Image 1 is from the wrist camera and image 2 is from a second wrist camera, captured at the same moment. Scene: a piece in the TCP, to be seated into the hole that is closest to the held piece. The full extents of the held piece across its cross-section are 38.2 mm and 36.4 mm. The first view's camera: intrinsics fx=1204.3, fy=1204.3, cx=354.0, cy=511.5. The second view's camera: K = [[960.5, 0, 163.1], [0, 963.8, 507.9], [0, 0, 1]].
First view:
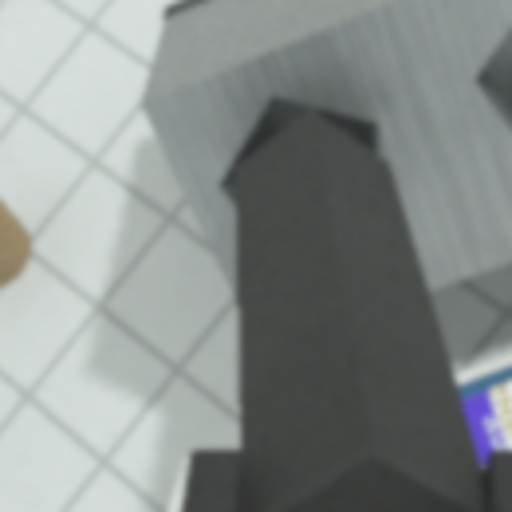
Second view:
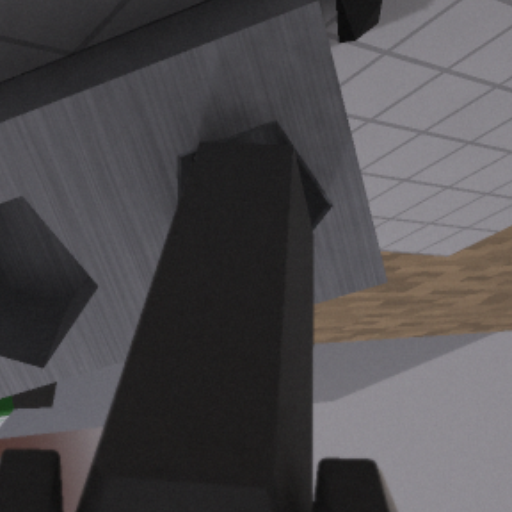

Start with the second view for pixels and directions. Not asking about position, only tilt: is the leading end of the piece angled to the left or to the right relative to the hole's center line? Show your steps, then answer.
Leading end at [242, 205]
50 mm back along its center line: [229, 283]
If it were straight, that would be at [239, 279]
The difference has a component of 10.0 px to the left
At about 4.52 px/mm, that's 10.0 / 4.52 = 2.2 mm
Its tail end leans asin(2.2 / 50) = 3° that way, so its leading end points to the right
Answer: right

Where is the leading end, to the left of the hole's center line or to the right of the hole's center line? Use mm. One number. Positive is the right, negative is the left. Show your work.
Leading end at [242, 205], hole at [247, 205]
Gap along the axis ≈ 2.6 mm
Pushed straight in, it lands at [243, 202]
Its miss has a component of 4.2 px to the left
Scale that way ≈ 3.77 px/mm
Offset = 4.2 / 3.77 = 1.1 mm
Answer: -1.1

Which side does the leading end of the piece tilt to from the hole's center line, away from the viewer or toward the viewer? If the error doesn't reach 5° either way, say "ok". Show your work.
If it were straight, the piece would be seen about 18° from end-on
It's seen about 19° from end-on
Its tail end leans 19 - 18 = 1° away from the viewer, so its leading end points toward the viewer
Answer: ok

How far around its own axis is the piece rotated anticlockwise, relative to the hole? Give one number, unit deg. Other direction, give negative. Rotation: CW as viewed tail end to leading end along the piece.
-21

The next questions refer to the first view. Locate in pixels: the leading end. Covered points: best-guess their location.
[312, 187]

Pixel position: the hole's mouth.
[307, 180]

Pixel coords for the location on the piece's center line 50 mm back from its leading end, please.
[326, 274]

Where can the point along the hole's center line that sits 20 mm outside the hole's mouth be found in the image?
[308, 213]

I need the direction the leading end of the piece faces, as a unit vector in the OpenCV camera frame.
[-0.09, -0.59, 0.80]

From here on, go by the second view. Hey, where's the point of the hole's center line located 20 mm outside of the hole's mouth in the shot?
[246, 232]

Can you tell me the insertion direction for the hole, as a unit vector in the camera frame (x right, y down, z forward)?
[0.08, -0.58, 0.81]

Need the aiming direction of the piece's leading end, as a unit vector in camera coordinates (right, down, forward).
[0.13, -0.59, 0.80]

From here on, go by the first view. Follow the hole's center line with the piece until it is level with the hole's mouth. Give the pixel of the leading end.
[312, 183]

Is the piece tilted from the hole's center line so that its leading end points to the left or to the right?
left
